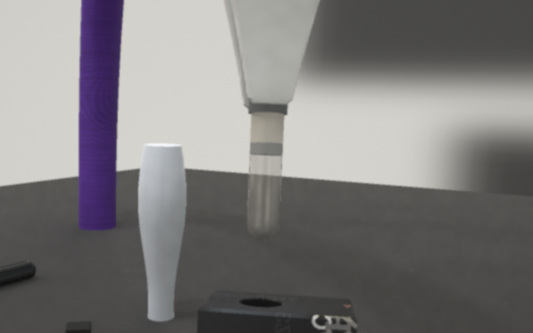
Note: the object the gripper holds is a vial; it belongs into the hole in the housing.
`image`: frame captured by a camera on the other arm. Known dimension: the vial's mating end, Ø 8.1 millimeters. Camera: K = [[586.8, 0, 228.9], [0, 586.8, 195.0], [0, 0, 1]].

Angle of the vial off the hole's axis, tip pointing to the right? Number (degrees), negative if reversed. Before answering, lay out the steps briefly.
Tip at (262, 240)
30 mm back along its center line: (267, 119)
If it were straight, that would be at (267, 119)
The difference has a component of 0.0 px to the left
At about 4.03 px/mm, that's 0.0 / 4.03 = 0.0 mm
Its back end leans asin(0.0 / 30) = 0° that way
Answer: 0

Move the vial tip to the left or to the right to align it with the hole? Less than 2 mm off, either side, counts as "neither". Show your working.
Tip at (262, 240), hole at (261, 302)
Gap along the axis ≈ 14.5 mm
Pushed straight in, it lands at (260, 297)
Its miss has a component of 1.0 px to the left
Scale that way ≈ 4.07 px/mm
Offset = 1.0 / 4.07 = 0.2 mm
Answer: neither

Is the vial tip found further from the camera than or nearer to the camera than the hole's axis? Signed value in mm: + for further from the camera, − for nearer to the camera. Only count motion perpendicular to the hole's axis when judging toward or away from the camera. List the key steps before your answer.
Tip at (262, 240), hole at (261, 302)
Gap along the axis ≈ 14.5 mm
Pushed straight in, it lands at (260, 297)
Its miss has a component of 4.5 px further from the camera
Scale that way ≈ 0.84 px/mm
Offset = 4.5 / 0.84 = 5.4 mm
Answer: 5.4

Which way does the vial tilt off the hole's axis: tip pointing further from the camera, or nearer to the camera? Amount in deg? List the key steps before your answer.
If it were straight, the vial would be seen about 84° from end-on
It's seen about 84° from end-on
Its back end leans 84 - 84 = 0°
Answer: 0°

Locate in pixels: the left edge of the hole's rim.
(239, 301)

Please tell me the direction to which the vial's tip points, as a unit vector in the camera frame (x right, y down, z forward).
[-0.04, 1.00, 0.03]

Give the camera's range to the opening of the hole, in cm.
14.4 cm
